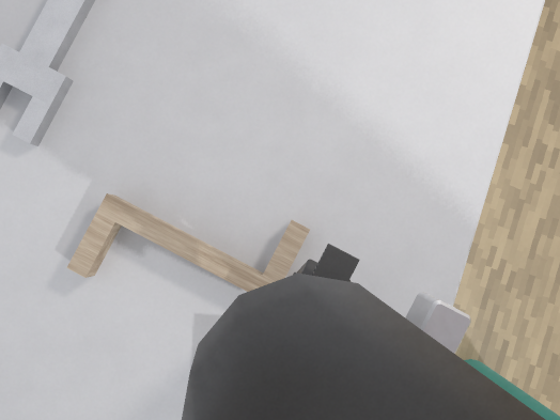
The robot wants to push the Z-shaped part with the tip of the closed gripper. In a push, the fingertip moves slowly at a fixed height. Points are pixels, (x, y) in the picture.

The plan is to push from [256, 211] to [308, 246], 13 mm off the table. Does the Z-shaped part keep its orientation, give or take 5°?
No
